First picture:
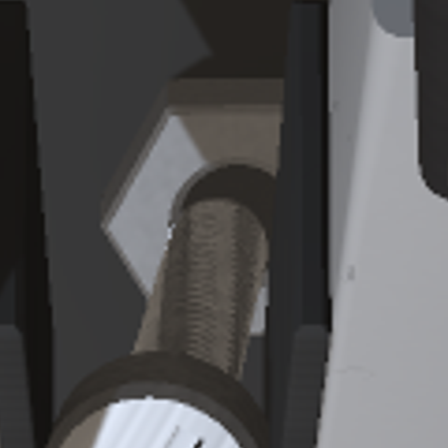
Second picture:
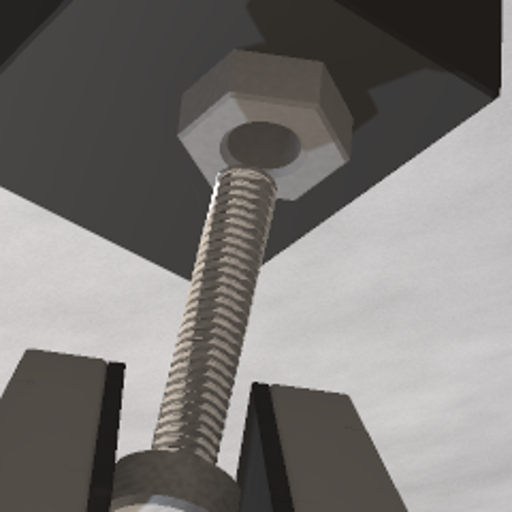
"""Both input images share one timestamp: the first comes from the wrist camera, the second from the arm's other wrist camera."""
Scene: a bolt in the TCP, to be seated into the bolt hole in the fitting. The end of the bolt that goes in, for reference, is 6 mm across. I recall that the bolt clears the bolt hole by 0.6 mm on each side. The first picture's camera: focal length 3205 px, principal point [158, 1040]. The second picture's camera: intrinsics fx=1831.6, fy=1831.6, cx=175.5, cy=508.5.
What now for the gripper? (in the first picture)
Swing the bolt's tail end 5.6° to the right and 2.0° away from the viewer, pivoting on its tip. Shift the bolt 1.2 mm to the right and 0.6 mm away from the viewer. Then push it straight in.
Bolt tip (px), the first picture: [218, 244]
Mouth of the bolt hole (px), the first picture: [238, 225]
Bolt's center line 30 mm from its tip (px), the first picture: [169, 430]
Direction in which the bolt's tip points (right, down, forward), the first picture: [0.10, -0.53, 0.84]
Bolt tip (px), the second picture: [247, 184]
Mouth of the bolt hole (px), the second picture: [263, 150]
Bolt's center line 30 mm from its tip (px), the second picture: [185, 448]
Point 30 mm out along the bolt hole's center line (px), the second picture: [236, 419]
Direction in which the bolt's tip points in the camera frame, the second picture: [0.20, -0.84, 0.50]
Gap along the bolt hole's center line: 4.6 mm
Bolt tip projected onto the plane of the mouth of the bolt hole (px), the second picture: [251, 145]
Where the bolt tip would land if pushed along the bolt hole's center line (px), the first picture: [217, 217]
